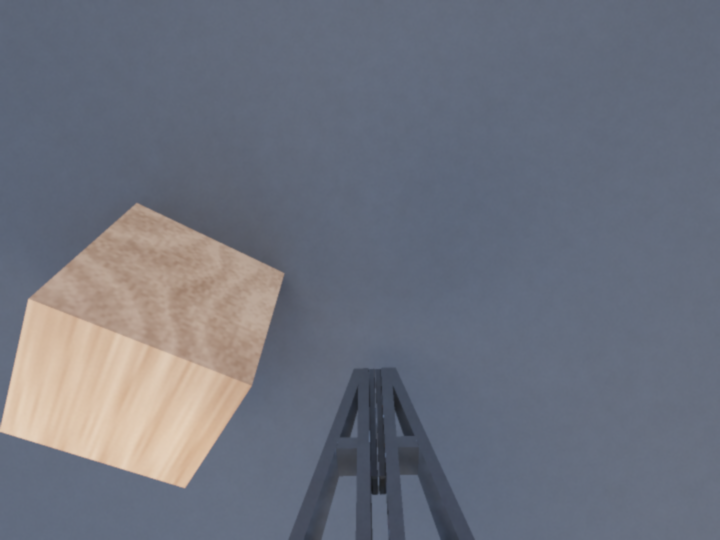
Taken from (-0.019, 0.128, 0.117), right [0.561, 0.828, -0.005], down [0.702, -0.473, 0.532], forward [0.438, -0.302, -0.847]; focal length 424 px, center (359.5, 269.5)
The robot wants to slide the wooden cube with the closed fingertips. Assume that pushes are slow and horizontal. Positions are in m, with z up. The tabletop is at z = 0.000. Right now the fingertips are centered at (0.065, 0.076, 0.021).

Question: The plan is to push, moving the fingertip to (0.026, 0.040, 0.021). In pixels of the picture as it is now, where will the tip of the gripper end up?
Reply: (201, 346)

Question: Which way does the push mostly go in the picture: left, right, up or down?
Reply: left

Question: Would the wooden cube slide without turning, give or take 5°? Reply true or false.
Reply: true

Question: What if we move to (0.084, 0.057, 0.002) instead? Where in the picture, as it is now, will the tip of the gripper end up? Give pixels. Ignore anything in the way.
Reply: (360, 386)

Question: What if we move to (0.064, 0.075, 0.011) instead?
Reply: (368, 351)
